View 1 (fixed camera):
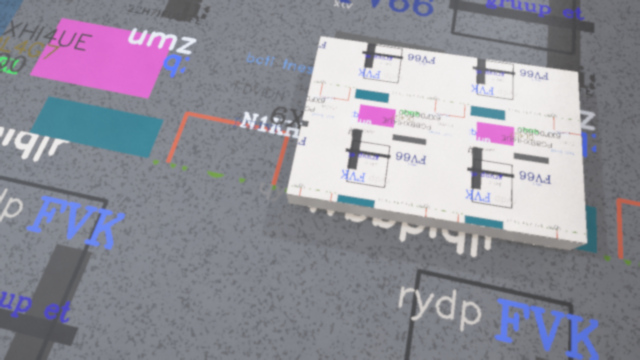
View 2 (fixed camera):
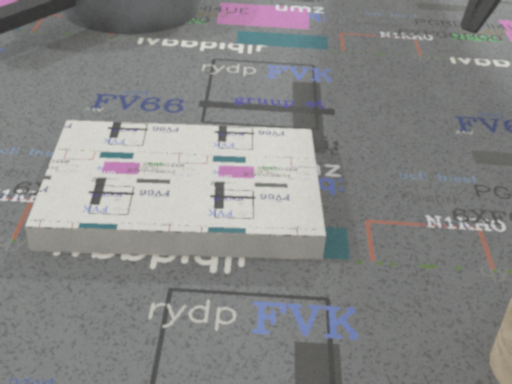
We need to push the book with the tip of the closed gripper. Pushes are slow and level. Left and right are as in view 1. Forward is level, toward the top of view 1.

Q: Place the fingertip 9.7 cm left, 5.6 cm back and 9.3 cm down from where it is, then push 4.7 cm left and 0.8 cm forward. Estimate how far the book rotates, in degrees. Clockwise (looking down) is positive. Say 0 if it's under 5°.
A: 0
